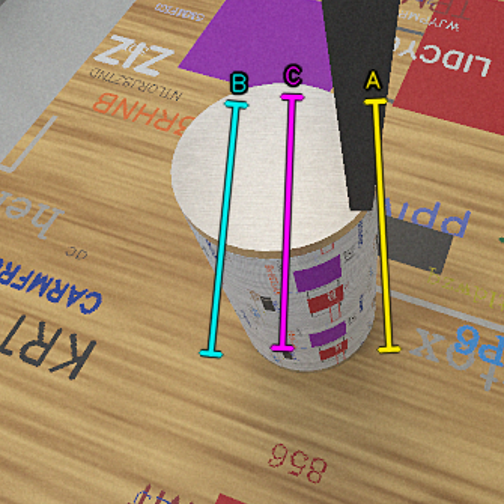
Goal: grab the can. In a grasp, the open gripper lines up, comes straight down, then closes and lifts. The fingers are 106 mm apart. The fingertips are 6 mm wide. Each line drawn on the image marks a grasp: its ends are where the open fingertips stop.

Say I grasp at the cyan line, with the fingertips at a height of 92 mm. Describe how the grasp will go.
It slips out as the fingers close.
